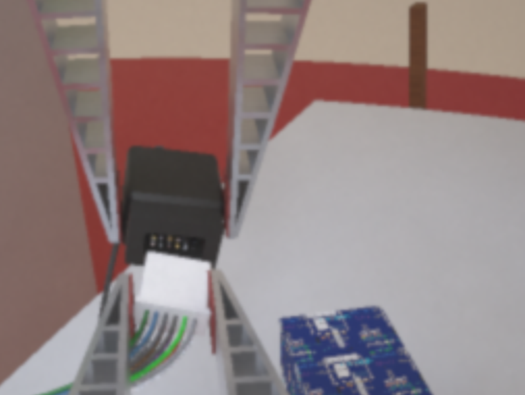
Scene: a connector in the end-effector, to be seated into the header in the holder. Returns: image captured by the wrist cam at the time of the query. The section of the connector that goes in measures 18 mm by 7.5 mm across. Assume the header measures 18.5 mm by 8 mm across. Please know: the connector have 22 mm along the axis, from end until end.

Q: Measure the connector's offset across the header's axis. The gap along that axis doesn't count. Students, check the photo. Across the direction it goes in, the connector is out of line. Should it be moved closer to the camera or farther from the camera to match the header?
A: Farther
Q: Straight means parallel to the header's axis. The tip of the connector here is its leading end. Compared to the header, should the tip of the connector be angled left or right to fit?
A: Left.
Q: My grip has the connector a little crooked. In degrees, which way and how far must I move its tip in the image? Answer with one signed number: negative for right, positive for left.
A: 7°
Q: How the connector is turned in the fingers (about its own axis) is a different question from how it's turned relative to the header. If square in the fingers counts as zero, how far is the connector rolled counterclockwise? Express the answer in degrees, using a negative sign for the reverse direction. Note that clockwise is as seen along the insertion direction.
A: -11
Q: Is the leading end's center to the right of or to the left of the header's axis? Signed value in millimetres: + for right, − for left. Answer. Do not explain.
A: 0.6
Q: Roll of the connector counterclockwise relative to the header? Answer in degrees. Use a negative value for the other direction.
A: 0
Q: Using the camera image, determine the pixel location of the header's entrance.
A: x=173, y=245
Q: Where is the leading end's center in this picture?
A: x=177, y=267
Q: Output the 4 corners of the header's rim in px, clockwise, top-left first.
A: x=145, y=232, x=206, y=238, x=201, y=259, x=142, y=253
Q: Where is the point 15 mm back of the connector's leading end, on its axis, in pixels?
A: x=172, y=302
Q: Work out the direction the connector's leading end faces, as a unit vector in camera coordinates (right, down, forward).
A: [0.10, -0.66, 0.75]
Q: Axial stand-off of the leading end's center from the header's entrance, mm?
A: 16.0 mm
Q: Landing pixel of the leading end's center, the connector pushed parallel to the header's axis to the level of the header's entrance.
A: x=175, y=233
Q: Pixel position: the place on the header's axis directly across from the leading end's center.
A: x=176, y=279
